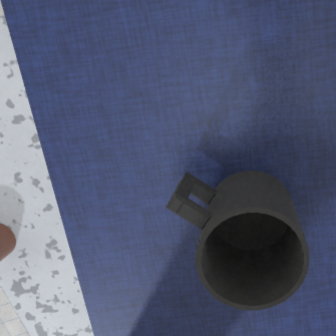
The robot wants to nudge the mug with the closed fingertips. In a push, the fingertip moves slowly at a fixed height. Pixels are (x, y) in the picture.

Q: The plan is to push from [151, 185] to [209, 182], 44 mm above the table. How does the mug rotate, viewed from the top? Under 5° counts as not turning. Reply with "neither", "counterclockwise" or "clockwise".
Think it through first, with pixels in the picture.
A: In the picture, it goes mostly right.
The center of mass is at [244, 225].
The push's line passes above the center of mass.
Pushing right, above the center of mass, turns it clockwise.
Answer: clockwise
